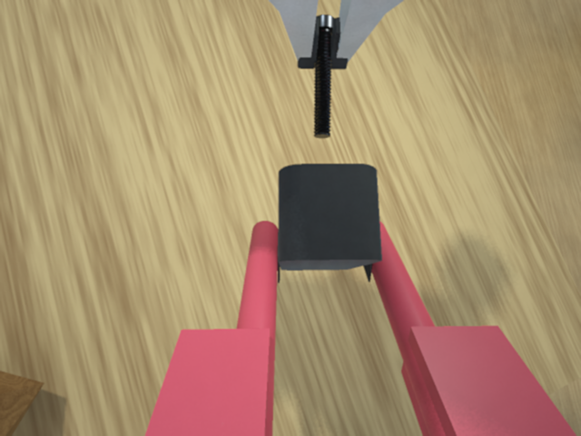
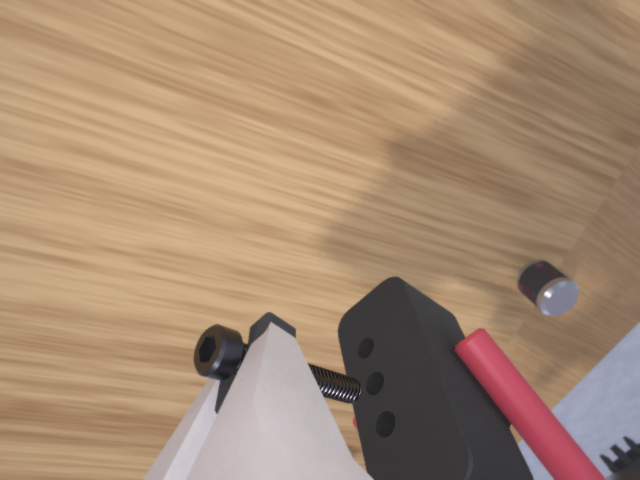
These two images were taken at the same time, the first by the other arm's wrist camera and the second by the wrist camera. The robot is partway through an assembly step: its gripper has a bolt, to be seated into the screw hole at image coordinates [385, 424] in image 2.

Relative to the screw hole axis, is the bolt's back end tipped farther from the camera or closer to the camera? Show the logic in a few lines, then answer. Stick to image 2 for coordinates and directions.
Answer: If it were straight, the bolt would be seen about 49° from end-on
It's seen about 41° from end-on
Its back end leans 49 - 41 = 8° closer to the camera, so its tip points farther from the camera
So: Closer
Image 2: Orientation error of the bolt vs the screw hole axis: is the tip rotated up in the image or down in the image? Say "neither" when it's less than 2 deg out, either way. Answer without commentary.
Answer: Up
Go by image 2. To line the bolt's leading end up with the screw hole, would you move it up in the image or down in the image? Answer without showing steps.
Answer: Down
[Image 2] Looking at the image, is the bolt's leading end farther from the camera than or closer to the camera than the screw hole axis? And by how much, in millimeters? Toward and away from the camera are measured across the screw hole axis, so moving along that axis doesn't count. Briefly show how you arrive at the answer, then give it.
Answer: Image 2: tip at (352, 390), screw hole at (385, 424)
Image 1: tip at (322, 136), screw hole at (307, 185)
Let g be the gap along the axis, d the offset away from image 2's camera, and s the offset downward in image 2
s ≈ -3.8 mm
In image 2 it looks 9.4 mm out along the axis: 0.7 g + 0.72 d + 0.02 s = 9.4
In image 1 it looks 16.6 mm out along the axis: 0.96 g - 0.19 d + 0.2 s = 16.6
Solving: g = 17.3 mm, d = -3.7 mm
So: 3.7 mm closer
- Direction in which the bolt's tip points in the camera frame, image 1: [-0.01, 1.00, -0.02]
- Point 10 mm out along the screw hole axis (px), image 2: (358, 412)
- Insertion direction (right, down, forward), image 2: [0.73, 0.48, 0.49]
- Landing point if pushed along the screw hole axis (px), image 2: (401, 413)
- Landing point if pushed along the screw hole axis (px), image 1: (323, 185)
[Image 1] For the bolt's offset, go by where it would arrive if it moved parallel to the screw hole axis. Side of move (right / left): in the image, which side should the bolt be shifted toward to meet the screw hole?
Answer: Left
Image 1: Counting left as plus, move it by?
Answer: 5.3 mm
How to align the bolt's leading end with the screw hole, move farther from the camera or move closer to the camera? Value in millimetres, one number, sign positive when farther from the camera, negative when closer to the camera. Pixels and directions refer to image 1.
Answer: -0.5
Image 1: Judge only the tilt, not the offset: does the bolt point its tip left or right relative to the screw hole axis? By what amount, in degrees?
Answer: 2 deg left
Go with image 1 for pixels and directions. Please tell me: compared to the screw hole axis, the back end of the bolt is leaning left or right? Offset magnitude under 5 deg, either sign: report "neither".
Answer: neither
